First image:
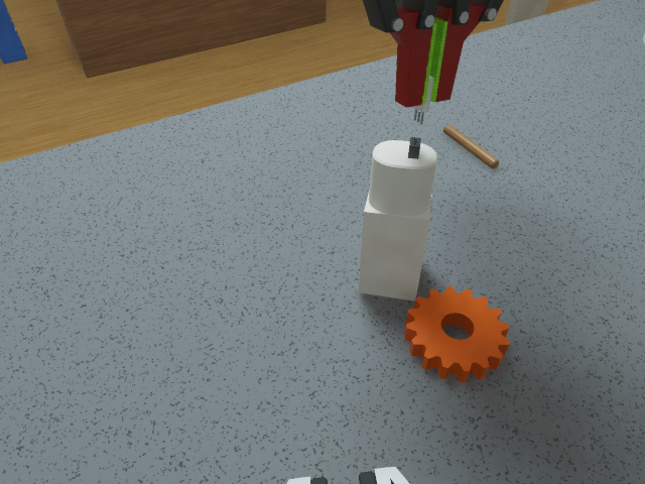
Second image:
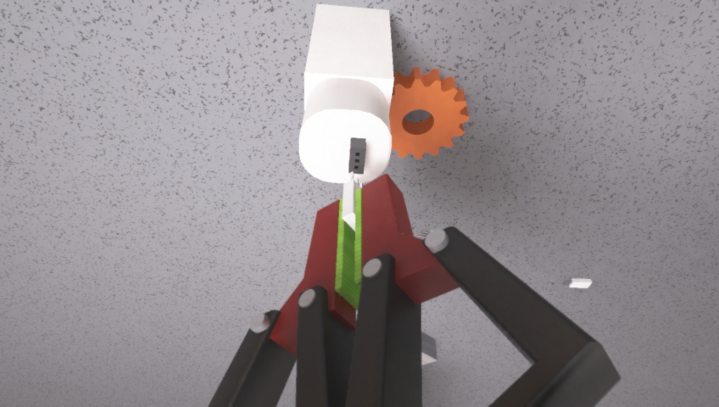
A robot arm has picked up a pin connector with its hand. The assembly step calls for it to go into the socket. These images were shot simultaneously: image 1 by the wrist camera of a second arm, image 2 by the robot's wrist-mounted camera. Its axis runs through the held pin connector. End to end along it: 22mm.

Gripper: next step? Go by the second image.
Turn the pin connector 39 degrees clockwise, as seen from its back end. Then slide it straight in.
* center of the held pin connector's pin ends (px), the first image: (418, 122)
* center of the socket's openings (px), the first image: (415, 141)
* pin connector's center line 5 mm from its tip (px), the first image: (419, 112)
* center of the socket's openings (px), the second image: (357, 161)
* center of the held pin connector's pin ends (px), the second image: (356, 178)
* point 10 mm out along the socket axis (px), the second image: (356, 178)
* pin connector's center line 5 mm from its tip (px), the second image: (356, 188)
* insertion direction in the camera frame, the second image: [0.00, -0.62, 0.78]
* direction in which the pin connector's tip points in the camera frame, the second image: [0.00, -0.62, 0.78]
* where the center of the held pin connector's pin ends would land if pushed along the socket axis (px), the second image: (357, 161)
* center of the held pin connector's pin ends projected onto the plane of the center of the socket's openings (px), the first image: (415, 141)
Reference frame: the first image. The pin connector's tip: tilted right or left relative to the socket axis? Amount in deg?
0 degrees
